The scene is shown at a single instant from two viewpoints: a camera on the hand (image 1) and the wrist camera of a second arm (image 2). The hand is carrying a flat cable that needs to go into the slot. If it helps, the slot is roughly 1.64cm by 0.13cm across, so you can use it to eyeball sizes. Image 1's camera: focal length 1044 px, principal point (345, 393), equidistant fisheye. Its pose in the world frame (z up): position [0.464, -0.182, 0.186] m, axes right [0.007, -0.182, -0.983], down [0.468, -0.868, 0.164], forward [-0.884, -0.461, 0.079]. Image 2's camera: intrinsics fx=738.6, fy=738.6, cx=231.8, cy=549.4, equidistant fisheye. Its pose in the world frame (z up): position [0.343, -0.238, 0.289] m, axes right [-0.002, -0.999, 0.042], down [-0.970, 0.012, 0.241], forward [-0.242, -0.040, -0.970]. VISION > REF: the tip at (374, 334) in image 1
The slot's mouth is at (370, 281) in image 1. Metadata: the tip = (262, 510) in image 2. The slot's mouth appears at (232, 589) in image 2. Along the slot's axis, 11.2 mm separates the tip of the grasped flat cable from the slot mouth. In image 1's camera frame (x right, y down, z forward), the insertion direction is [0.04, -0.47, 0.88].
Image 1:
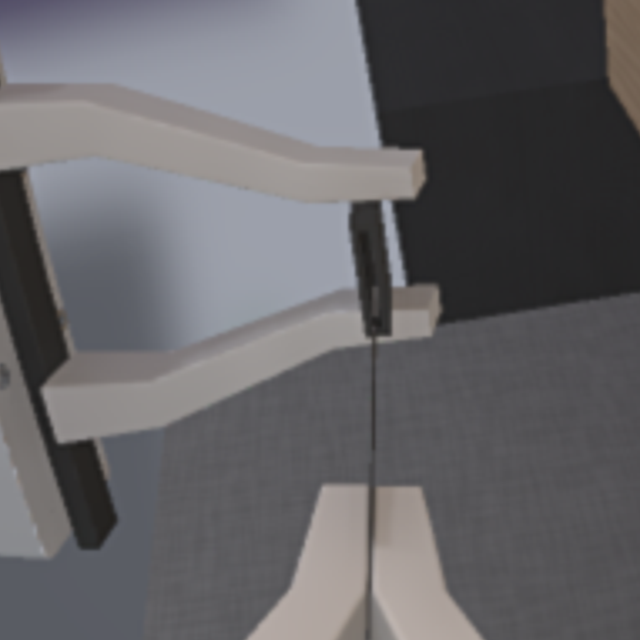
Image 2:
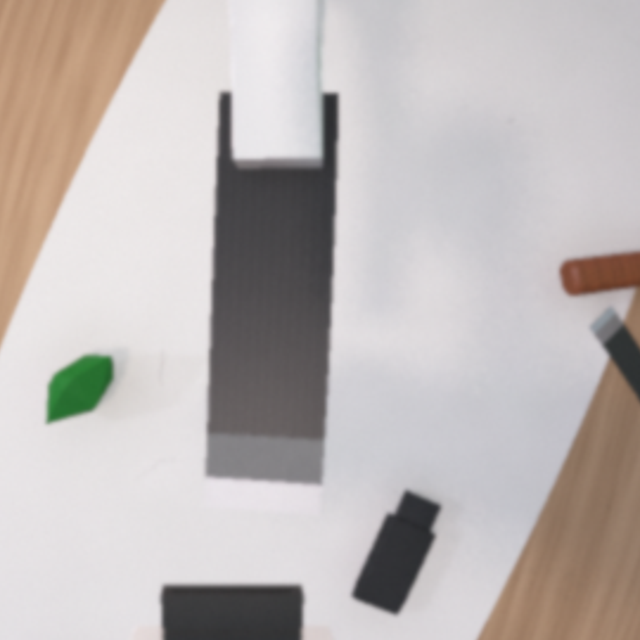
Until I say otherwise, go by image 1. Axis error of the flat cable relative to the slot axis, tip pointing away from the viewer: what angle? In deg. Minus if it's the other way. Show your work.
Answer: If it were straight, the flat cable would be seen about 25° from end-on
It's seen about 27° from end-on
Its tail end leans 27 - 25 = 2° away from the viewer, so its tip points toward the viewer
So: -2
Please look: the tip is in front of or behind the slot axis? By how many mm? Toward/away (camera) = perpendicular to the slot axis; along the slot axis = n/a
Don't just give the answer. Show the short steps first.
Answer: Image 1: tip at (374, 334), slot at (370, 281)
Image 2: tip at (262, 510), slot at (232, 589)
Let g be the gap along the axis, d the offset away from image 1's camera, and s the offset to the right in image 1
s ≈ 0.8 mm
In image 1 it looks 7.8 mm out along the axis: 0.38 g + 0.93 d - 0.01 s = 7.8
In image 2 it looks 10.6 mm out along the axis: 0.94 g - 0.05 d + 0.33 s = 10.6
Solving: g = 11.2 mm, d = 3.8 mm
So: behind, 3.8 mm
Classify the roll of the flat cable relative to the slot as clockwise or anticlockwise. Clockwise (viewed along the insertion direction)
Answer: clockwise
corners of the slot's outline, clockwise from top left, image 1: (359, 232), (368, 231), (381, 328), (373, 329)
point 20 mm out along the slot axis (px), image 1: (368, 335)
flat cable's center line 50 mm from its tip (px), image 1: (370, 547)
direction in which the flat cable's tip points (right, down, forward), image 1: [0.03, -0.51, 0.86]
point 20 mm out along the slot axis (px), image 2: (232, 445)
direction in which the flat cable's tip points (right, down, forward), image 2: [-0.04, 0.96, 0.28]
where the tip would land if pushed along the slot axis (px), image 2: (261, 589)
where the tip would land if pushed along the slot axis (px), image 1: (375, 304)
